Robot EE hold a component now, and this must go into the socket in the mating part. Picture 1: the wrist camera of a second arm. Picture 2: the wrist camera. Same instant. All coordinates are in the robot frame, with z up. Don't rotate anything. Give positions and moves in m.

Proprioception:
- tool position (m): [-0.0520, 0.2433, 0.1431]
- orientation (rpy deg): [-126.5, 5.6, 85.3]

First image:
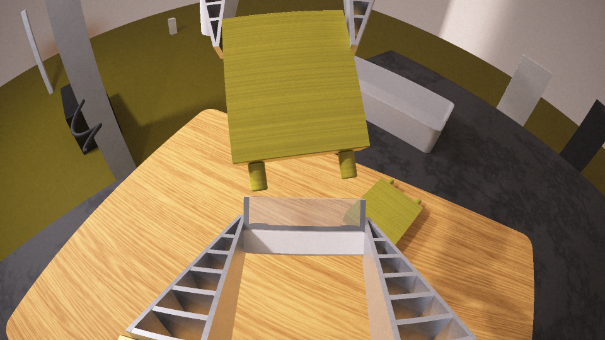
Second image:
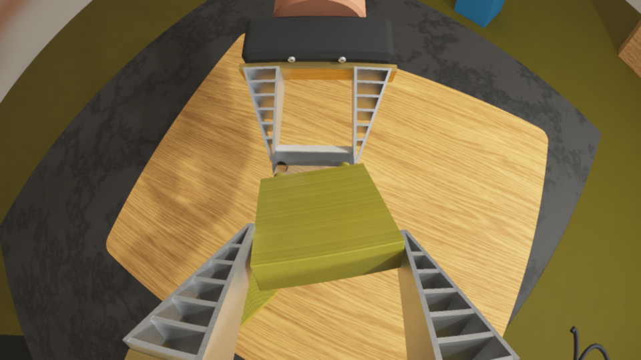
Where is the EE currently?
[-0.0520, 0.2433, 0.1431]
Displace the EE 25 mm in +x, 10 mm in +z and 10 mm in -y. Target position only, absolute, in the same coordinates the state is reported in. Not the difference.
[-0.0270, 0.2333, 0.1531]
